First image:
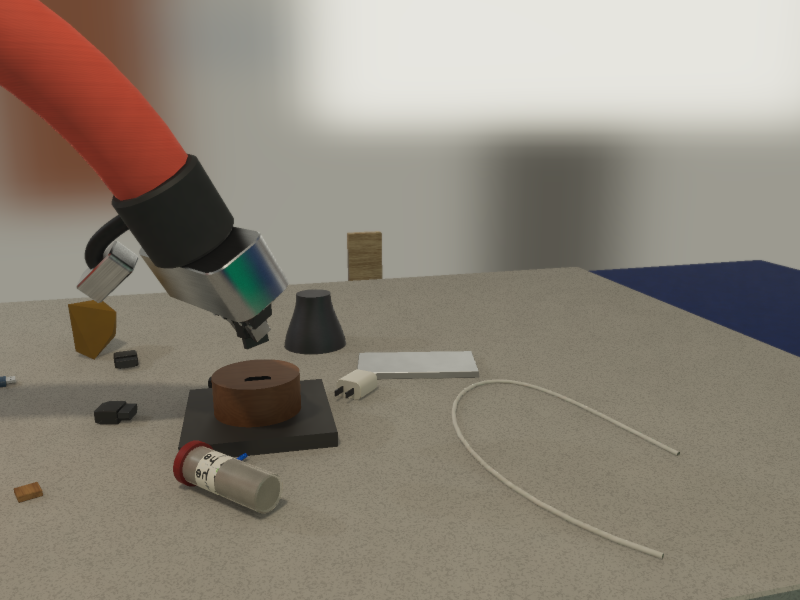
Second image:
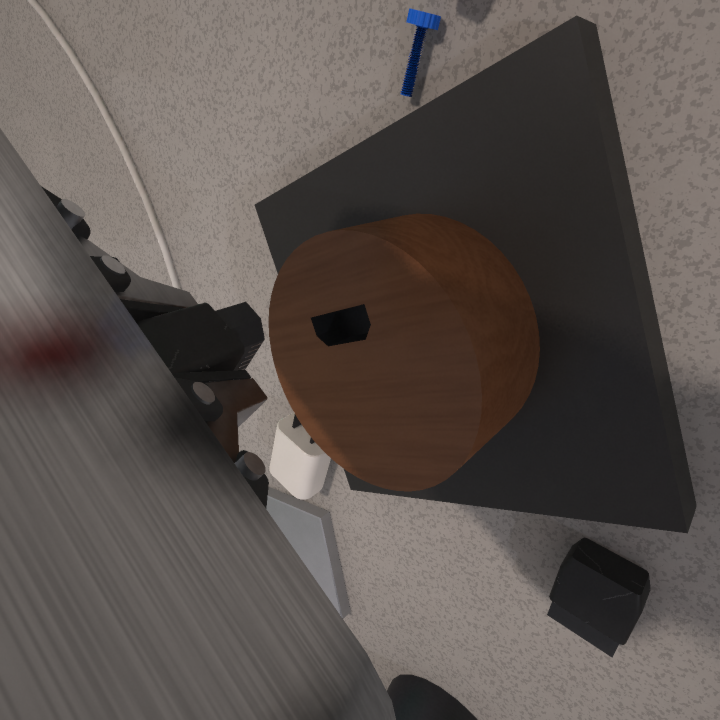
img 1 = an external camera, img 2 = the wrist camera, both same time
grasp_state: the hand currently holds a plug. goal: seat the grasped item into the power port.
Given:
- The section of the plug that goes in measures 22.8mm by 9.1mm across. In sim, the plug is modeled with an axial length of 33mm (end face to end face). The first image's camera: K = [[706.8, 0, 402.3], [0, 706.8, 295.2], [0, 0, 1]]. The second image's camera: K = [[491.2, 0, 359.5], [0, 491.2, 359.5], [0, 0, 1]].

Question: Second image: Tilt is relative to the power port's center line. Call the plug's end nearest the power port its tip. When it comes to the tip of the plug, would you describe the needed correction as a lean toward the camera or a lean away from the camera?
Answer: Toward

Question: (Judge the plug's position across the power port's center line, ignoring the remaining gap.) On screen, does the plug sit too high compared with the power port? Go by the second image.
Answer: Yes

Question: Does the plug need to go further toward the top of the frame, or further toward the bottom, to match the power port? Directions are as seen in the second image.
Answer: Further toward the bottom

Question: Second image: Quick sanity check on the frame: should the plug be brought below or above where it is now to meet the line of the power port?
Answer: Below

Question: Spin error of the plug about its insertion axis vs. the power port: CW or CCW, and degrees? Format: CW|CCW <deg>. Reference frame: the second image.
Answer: CCW 31
